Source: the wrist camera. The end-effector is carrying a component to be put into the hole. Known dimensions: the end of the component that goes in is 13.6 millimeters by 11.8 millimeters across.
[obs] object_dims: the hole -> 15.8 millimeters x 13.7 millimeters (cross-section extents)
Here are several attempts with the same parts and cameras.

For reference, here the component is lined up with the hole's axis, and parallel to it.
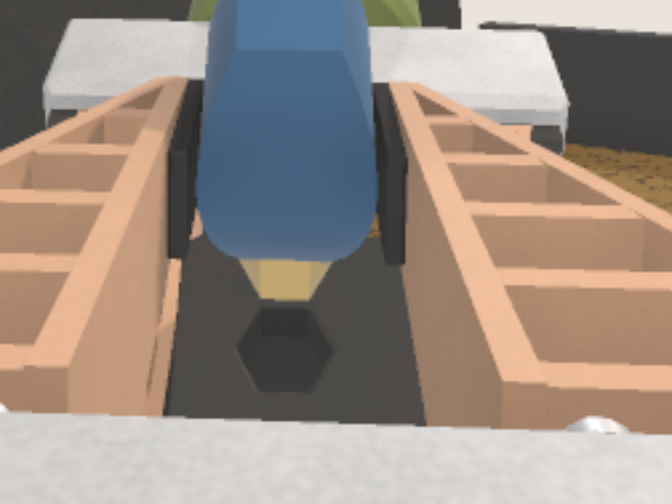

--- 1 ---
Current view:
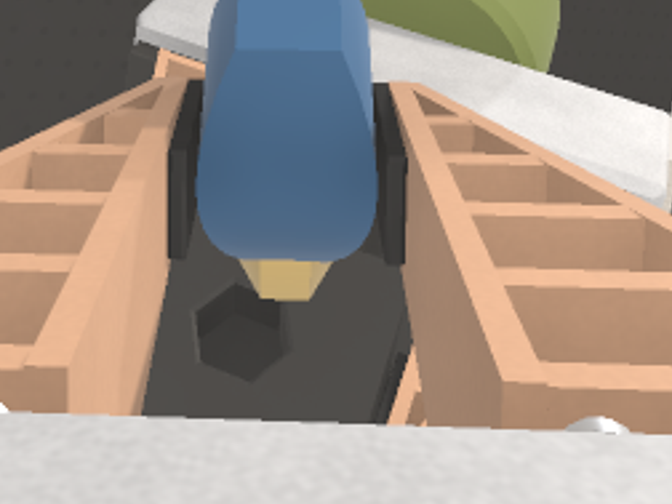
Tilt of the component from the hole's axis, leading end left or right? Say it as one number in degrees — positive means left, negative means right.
-2
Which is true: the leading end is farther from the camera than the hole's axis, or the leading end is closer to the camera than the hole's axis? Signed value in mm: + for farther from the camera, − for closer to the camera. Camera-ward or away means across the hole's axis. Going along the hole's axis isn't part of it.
1.7

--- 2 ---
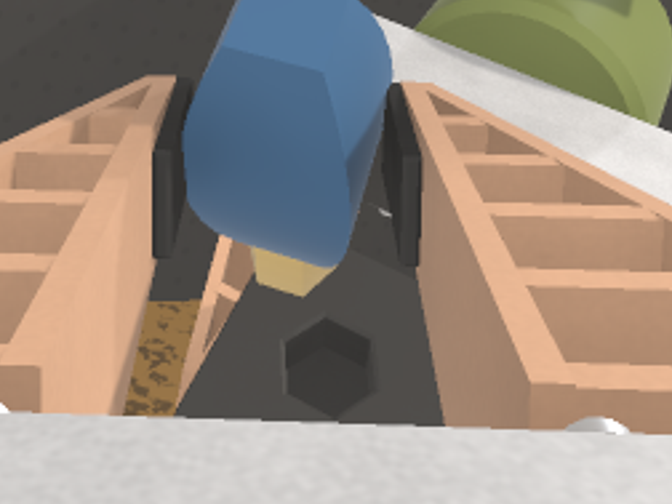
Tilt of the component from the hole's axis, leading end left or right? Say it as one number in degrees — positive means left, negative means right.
-1
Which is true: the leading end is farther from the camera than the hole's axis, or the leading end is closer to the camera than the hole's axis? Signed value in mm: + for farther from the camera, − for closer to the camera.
4.8

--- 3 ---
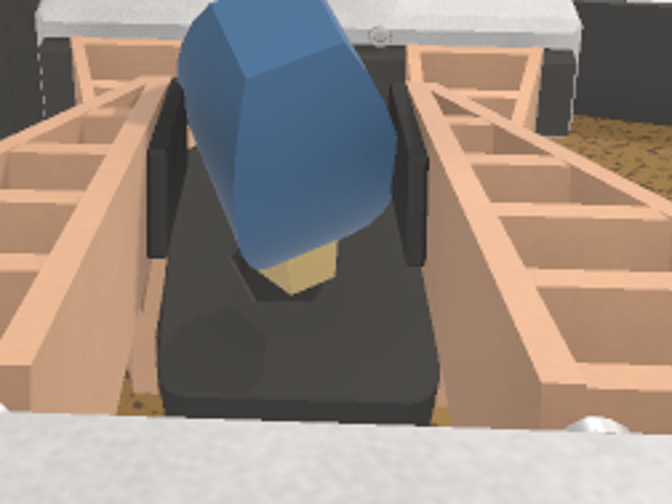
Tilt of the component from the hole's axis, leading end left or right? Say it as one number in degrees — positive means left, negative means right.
-3
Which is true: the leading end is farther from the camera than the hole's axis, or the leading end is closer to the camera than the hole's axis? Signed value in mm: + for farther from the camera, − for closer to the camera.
-2.9

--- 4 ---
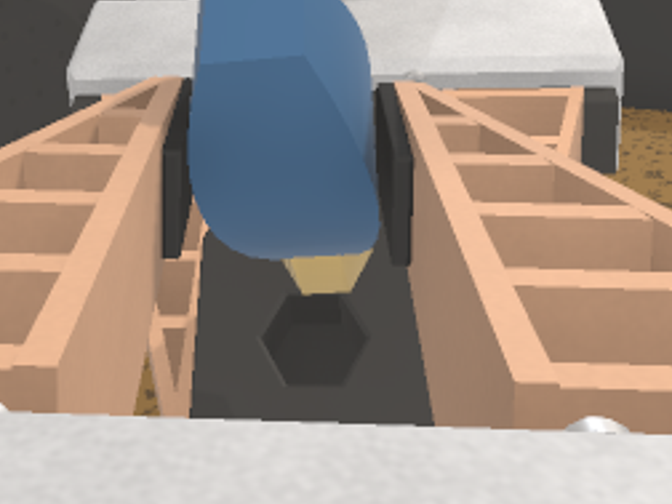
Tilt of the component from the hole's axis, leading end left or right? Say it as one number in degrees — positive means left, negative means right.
-6
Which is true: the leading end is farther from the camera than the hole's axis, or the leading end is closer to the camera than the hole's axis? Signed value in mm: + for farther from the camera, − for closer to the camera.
6.1

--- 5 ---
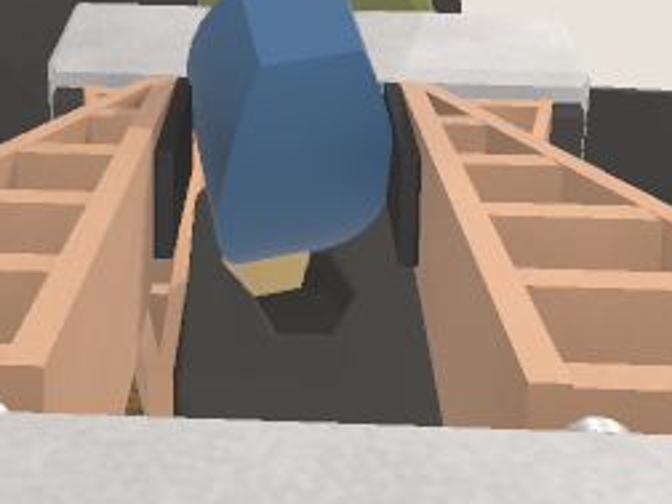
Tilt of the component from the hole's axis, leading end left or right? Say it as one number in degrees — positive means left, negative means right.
4
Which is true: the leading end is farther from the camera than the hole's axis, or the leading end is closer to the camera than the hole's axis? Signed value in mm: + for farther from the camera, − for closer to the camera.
-1.5

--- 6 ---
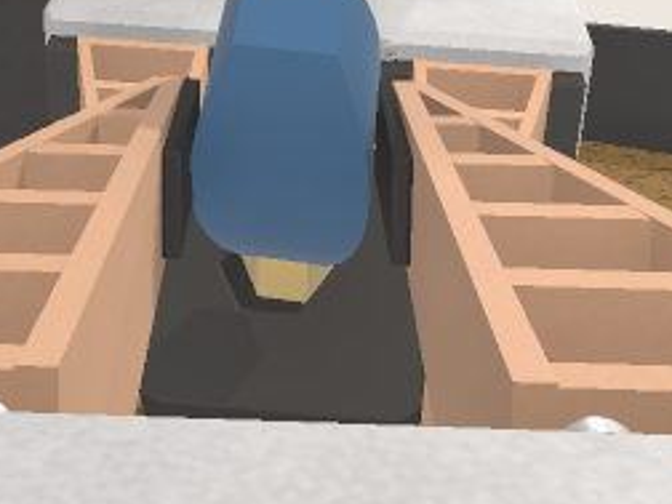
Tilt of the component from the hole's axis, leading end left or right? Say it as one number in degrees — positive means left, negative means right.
0
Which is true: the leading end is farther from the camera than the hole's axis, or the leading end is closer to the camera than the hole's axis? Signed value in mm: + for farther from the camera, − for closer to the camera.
-2.9

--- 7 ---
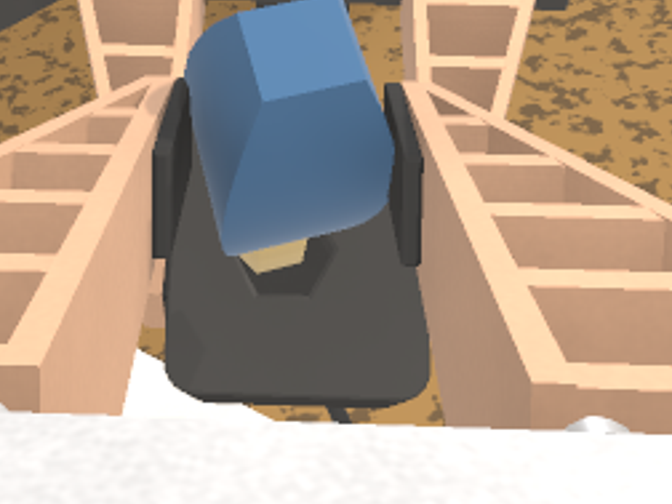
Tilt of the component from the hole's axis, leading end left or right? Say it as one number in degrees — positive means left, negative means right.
4
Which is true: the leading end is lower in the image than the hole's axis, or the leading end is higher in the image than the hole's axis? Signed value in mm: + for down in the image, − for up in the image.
-0.8
